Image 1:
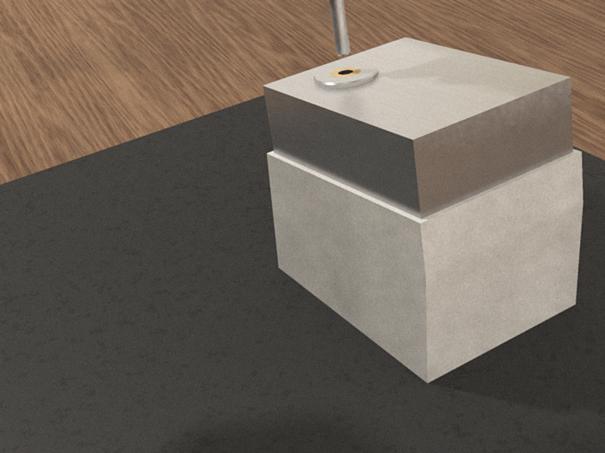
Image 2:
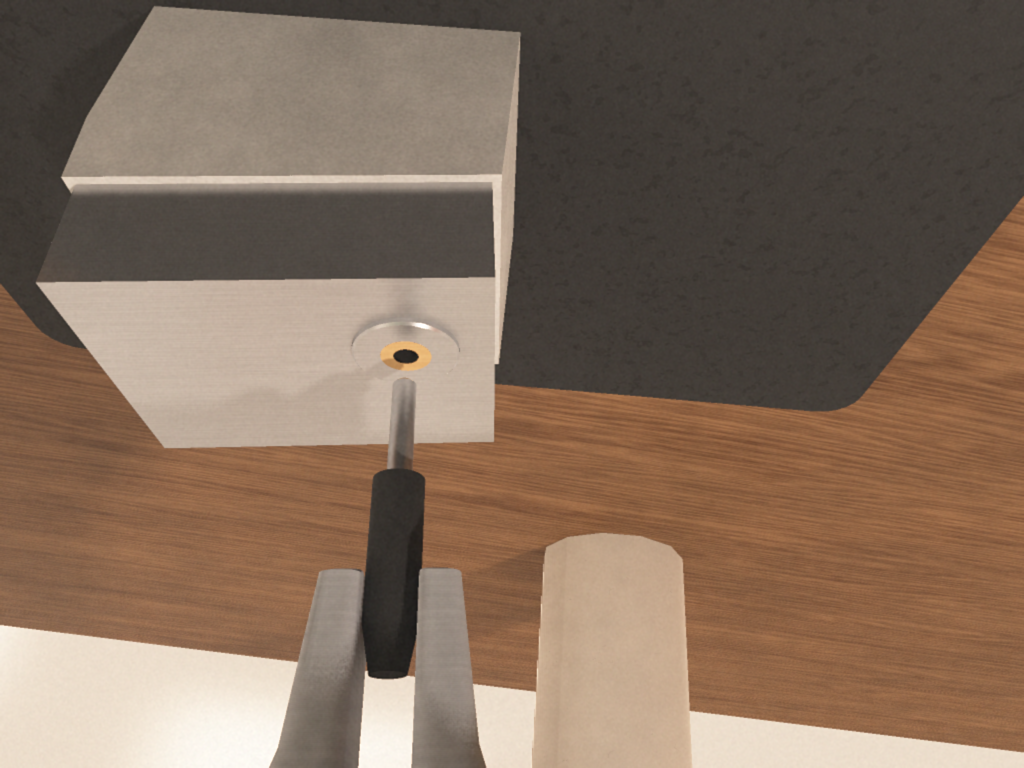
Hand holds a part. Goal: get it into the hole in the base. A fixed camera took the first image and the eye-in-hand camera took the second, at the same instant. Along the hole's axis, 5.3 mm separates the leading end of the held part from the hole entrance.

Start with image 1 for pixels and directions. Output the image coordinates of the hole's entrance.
(345, 72)
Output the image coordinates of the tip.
(343, 54)
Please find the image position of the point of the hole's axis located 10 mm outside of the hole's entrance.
(341, 38)
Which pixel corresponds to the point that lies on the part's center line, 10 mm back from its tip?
(338, 19)
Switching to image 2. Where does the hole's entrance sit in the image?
(405, 356)
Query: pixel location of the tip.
(404, 382)
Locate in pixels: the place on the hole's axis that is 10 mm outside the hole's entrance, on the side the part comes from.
(403, 406)
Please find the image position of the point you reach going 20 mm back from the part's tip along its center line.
(398, 491)
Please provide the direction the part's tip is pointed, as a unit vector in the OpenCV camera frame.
[-0.03, -0.84, 0.54]
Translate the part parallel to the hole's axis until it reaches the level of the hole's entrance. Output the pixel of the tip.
(406, 356)
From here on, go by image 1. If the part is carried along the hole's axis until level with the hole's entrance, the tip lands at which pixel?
(345, 72)
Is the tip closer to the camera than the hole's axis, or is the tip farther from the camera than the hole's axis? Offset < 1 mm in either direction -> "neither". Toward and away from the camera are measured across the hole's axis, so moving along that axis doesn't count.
neither
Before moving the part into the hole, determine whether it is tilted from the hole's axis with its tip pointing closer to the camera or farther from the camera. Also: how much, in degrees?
0°
